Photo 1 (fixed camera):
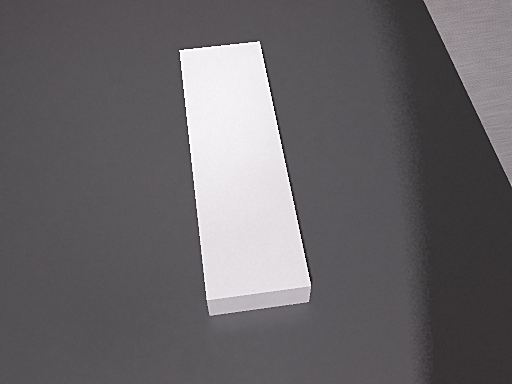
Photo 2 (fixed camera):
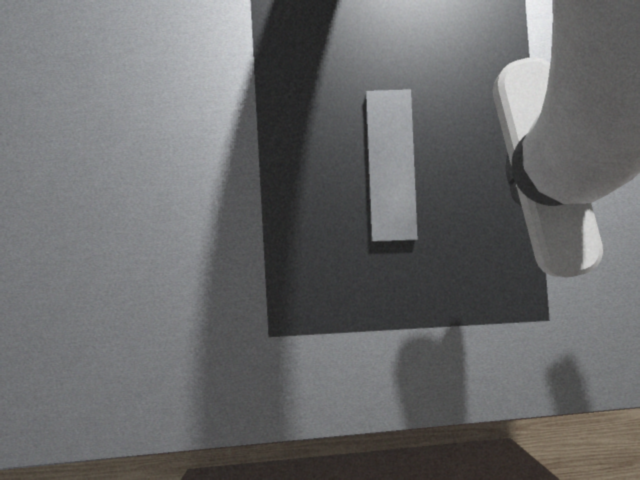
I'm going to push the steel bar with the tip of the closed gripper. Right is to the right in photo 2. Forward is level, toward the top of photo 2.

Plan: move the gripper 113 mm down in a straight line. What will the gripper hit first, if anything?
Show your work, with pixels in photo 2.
Path of the gripper's tip: (513, 186) to (480, 201)
Height above the table: 141 mm to 28 mm
Nothing is in the way.
Answer: Nothing
